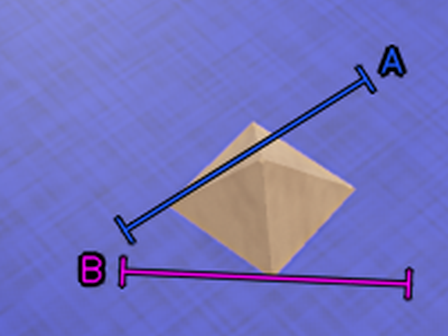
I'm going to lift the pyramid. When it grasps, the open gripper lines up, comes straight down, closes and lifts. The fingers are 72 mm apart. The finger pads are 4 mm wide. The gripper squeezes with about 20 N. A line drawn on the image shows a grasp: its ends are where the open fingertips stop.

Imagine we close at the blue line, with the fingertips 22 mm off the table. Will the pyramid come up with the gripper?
No.
